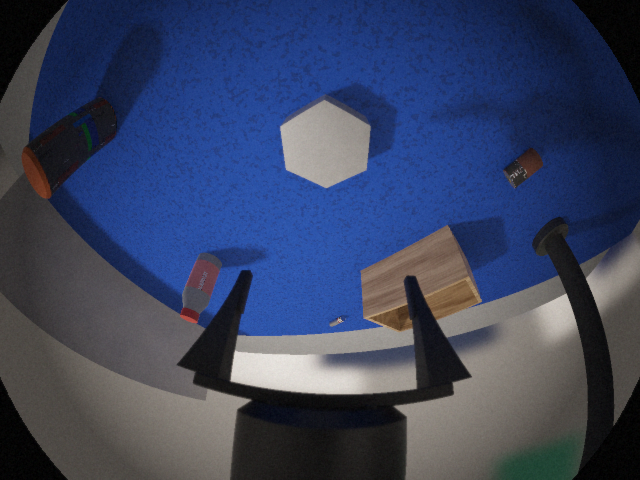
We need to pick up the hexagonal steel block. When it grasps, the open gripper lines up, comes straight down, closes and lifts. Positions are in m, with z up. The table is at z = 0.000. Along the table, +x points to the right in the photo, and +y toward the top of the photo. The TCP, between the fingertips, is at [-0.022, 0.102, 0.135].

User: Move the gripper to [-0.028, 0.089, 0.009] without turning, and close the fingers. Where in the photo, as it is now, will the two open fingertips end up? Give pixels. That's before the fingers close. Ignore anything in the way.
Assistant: [283, 172] and [366, 174]

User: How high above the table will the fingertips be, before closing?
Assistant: 0.009 m

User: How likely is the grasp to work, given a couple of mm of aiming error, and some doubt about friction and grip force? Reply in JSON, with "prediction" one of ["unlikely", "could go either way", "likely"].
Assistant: {"prediction": "unlikely"}

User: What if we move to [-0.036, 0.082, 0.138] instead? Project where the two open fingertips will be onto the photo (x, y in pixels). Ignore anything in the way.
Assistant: [239, 292] and [373, 300]

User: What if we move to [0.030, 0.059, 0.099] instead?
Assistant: [341, 267] and [437, 268]
